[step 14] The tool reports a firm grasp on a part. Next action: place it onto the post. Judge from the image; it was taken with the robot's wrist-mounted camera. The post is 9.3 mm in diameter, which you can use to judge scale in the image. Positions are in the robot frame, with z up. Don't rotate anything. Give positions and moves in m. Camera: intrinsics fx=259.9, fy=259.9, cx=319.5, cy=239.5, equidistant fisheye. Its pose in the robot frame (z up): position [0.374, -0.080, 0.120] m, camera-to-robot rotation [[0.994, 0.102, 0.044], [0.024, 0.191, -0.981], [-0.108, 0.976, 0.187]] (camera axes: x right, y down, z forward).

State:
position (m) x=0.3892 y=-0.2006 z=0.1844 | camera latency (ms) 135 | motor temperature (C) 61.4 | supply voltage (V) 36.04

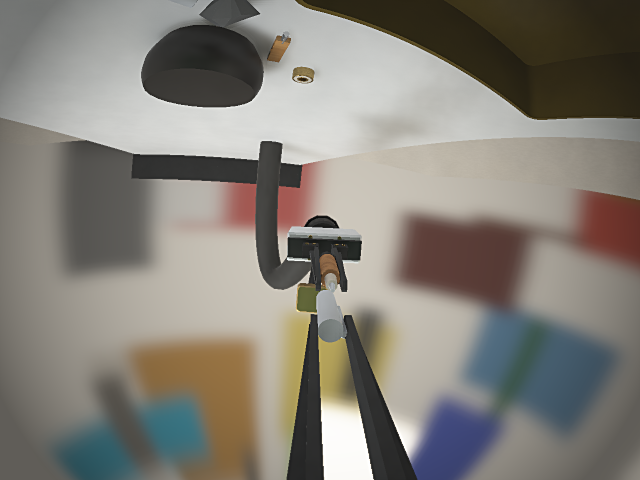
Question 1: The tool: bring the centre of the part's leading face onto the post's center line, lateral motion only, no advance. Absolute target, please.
x=0.3941 y=-0.2006 z=0.1817
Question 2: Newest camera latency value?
135 ms
